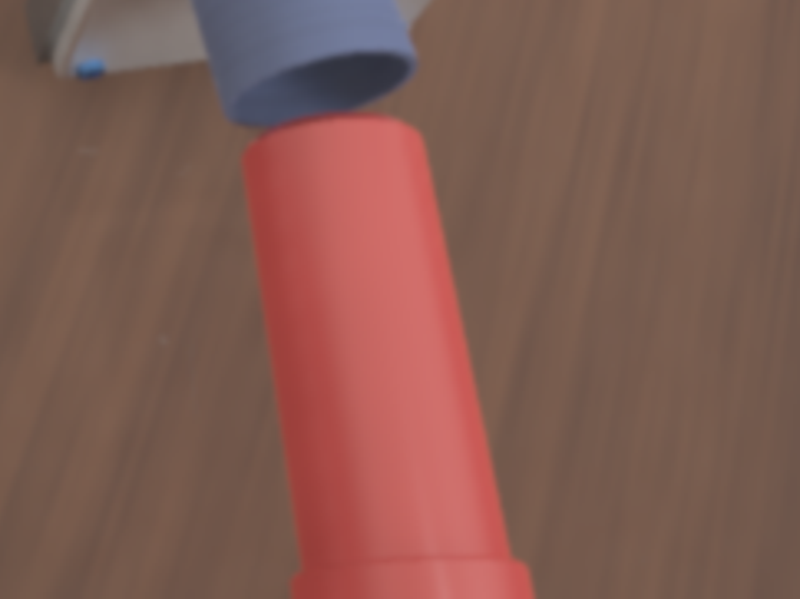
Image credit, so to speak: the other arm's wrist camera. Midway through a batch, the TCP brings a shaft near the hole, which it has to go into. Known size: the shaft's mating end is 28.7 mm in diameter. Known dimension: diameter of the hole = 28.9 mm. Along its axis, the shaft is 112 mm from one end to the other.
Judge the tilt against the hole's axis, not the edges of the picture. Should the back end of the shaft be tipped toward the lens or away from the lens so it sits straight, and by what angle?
Away from the lens, 3.8°

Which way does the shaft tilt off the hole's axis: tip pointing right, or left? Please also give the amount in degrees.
Right, 7.5°

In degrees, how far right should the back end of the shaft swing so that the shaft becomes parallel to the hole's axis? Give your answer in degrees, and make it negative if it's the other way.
7.5

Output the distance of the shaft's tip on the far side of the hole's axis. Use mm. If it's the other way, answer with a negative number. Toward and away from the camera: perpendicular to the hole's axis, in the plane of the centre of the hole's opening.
9.9

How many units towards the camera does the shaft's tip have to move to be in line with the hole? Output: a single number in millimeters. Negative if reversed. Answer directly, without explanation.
9.9
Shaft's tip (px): (328, 140)
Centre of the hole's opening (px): (320, 90)
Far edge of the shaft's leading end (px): (336, 164)
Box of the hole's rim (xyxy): [232, 52, 410, 125]
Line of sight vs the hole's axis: 72.3°
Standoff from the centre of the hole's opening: 5.2 mm
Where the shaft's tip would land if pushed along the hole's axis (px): (318, 110)
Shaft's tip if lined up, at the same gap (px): (330, 121)
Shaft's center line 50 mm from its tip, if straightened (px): (433, 462)
